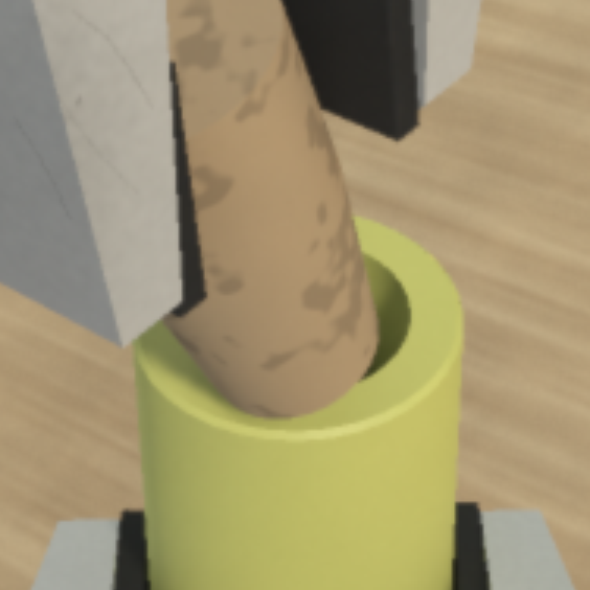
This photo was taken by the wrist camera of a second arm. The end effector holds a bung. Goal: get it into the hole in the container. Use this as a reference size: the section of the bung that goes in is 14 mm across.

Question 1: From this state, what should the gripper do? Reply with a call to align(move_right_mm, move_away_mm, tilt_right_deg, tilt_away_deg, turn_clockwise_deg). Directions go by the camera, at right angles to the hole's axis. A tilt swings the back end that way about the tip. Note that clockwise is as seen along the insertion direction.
align(0.3, 5.5, 15, 11, 0)
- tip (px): (293, 342)
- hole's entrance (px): (297, 313)
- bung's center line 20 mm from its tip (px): (196, 145)
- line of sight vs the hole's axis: 47°
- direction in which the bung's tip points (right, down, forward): [0.24, 0.65, 0.72]
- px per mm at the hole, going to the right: 15.4
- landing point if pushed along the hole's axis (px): (293, 374)
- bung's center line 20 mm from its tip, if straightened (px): (289, 88)
